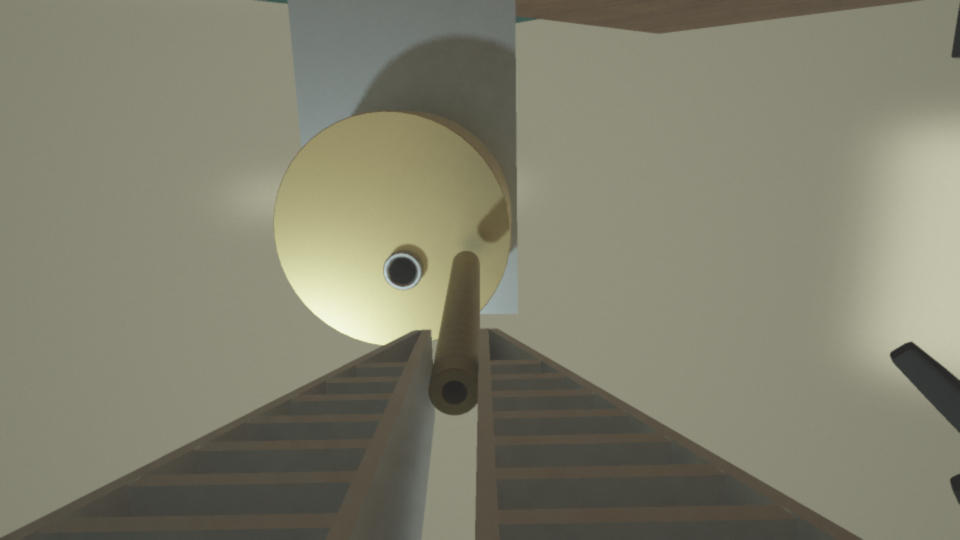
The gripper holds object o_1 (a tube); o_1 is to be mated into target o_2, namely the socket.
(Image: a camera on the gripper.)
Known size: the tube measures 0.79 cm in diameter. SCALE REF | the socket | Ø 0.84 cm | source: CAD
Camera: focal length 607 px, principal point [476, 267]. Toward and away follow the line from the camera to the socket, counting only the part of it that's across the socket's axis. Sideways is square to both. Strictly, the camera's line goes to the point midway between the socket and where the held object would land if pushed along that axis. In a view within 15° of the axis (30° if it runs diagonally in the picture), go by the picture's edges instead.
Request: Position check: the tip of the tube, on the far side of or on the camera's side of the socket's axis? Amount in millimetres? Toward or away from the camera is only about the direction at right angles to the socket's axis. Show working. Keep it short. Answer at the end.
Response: Tip at [466, 264], socket at [402, 271]
Gap along the axis ≈ 9.1 mm
Pushed straight in, it lands at [468, 257]
Its miss has a component of 43.4 px towards the camera
Scale that way ≈ 3.19 px/mm
Offset = 43.4 / 3.19 = 13.6 mm
Final answer: 13.6 mm to the camera's side

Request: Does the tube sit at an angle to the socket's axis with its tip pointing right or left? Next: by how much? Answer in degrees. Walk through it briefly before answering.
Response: Tip at [466, 264]
50 mm back along its center line: [460, 321]
If it were straight, that would be at [447, 322]
The difference has a component of 10.9 px right
At about 4.86 px/mm, that's 10.9 / 4.86 = 2.2 mm
Its back end leans asin(2.2 / 50) = 3° that way, so its tip points left
Final answer: 3° left

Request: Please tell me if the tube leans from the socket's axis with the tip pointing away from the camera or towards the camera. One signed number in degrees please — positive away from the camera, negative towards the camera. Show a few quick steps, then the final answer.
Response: Tip at [466, 264]
50 mm back along its center line: [460, 321]
If it were straight, that would be at [447, 322]
The difference has a component of 6.8 px towards the camera
At about 4.61 px/mm, that's 6.8 / 4.61 = 1.5 mm
Its back end leans asin(1.5 / 50) = 2° that way, so its tip points away from the camera
Final answer: 2
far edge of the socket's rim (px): [396, 283]
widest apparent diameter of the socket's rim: 28 px
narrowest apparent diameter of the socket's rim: 26 px
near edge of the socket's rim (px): [408, 259]
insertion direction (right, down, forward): [0.06, -0.25, 0.97]
